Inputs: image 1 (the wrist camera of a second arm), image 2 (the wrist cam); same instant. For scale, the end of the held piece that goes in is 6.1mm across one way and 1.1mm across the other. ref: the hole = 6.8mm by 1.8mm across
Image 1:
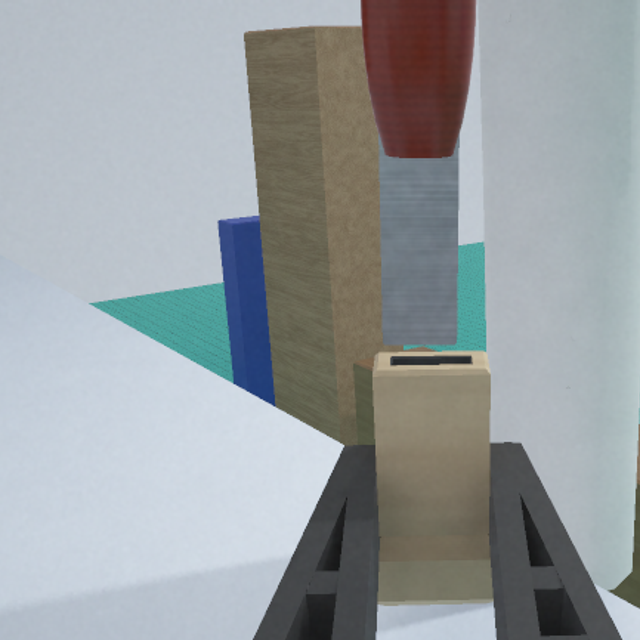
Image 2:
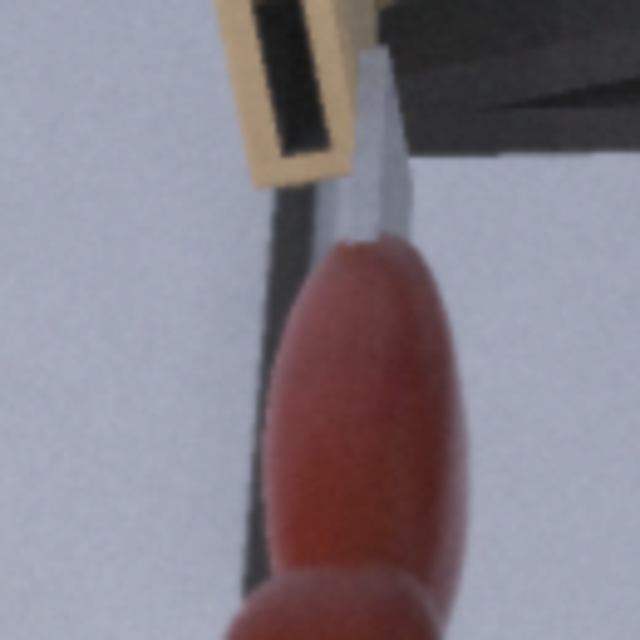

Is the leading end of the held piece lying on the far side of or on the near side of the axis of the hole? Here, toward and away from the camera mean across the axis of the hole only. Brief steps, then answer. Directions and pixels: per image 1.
Image 1: leading end at (419, 343), hole at (431, 360)
Image 2: leading end at (387, 115), hole at (291, 75)
Let g be the gap along the axis, d the offset away from image 1's camera, and s the offset to the right in image 1
s ≈ -0.9 mm
In image 1 it looks 1.4 mm out along the axis: 0.93 g + 0.37 d = 1.4
In image 2 it looks 3.9 mm across the axis (right is positive): -0.97 d - 0.24 s = 3.9
Solving: g = 3.0 mm, d = -3.8 mm
Answer: near side
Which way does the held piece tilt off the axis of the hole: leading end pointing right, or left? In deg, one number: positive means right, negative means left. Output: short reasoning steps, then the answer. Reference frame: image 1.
Leading end at (419, 343)
20 mm back along its center line: (418, 88)
If it were straight, that would be at (414, 89)
The difference has a component of 4.8 px right
At about 13.52 px/mm, that's 4.8 / 13.52 = 0.4 mm
Its tail end leans asin(0.4 / 20) = 1° that way, so its leading end points left
Answer: -1
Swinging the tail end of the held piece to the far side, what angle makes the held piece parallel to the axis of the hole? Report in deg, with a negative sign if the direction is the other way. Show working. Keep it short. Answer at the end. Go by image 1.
Leading end at (419, 343)
20 mm back along its center line: (418, 88)
If it were straight, that would be at (414, 89)
The difference has a component of 0.5 px to the far side
At about 1.46 px/mm, that's 0.5 / 1.46 = 0.3 mm
Its tail end leans asin(0.3 / 20) = 1° that way, so its leading end points to the near side
Answer: -1
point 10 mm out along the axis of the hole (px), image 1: (429, 247)
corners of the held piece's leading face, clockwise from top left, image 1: (383, 341), (456, 340), (456, 345), (382, 345)
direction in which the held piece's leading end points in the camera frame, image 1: [-0.01, 0.92, 0.38]
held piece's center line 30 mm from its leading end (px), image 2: (365, 519)
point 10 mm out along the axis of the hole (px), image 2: (284, 189)
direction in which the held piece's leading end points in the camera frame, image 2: [0.01, -0.52, 0.85]
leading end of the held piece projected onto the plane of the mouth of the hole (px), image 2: (387, 82)
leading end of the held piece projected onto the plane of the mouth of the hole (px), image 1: (420, 377)
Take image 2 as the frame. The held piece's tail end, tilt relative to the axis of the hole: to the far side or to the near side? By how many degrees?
near side, 1°
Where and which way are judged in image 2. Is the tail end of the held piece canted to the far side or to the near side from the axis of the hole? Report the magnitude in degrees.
near side, 1°
